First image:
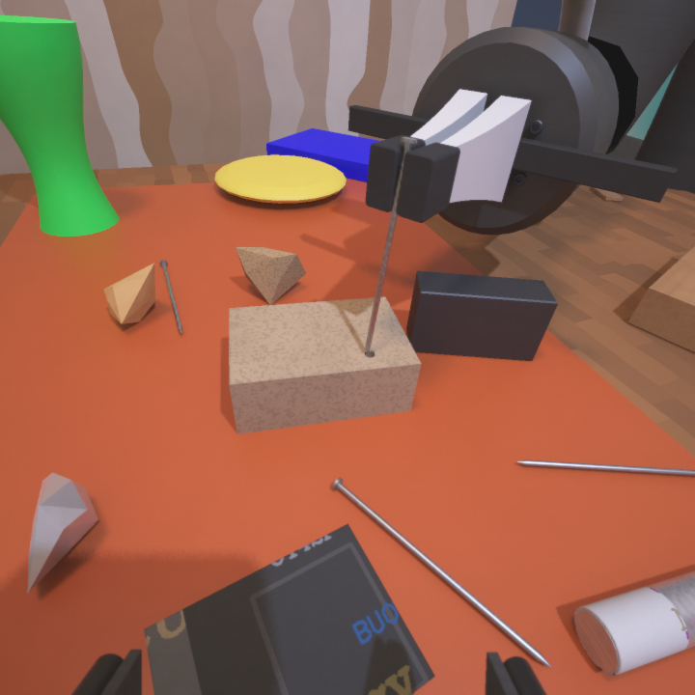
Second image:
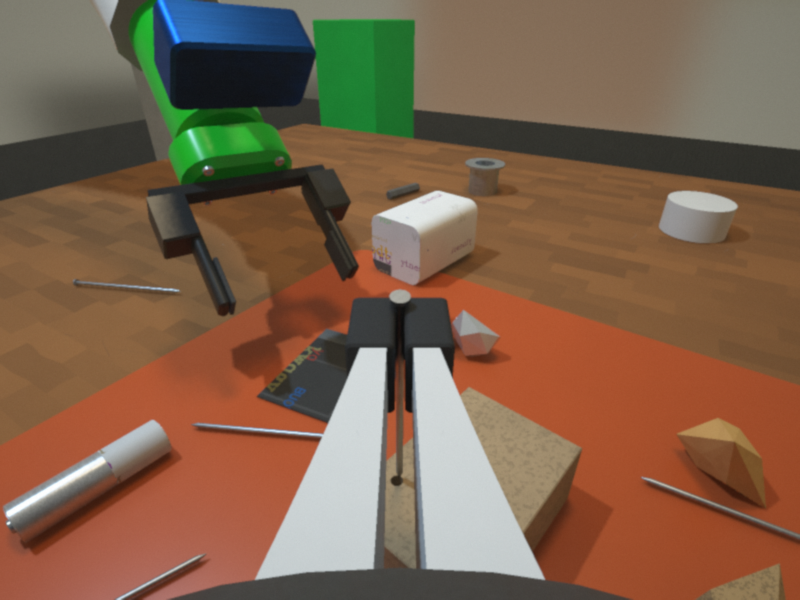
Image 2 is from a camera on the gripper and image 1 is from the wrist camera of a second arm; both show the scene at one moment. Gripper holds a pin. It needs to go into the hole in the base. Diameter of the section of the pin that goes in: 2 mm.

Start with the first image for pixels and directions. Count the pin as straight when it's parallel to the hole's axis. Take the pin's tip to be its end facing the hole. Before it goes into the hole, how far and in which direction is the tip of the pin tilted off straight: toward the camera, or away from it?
7° toward the camera

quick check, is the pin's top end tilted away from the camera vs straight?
yes

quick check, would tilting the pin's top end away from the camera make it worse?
yes

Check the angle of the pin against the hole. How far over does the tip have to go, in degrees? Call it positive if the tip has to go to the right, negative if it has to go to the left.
+4°

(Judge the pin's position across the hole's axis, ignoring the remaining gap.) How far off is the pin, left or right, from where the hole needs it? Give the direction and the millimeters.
1.2 mm left

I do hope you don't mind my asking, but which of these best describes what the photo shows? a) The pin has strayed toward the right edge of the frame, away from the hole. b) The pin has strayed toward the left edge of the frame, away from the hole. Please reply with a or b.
b

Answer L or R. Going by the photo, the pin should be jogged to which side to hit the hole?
R
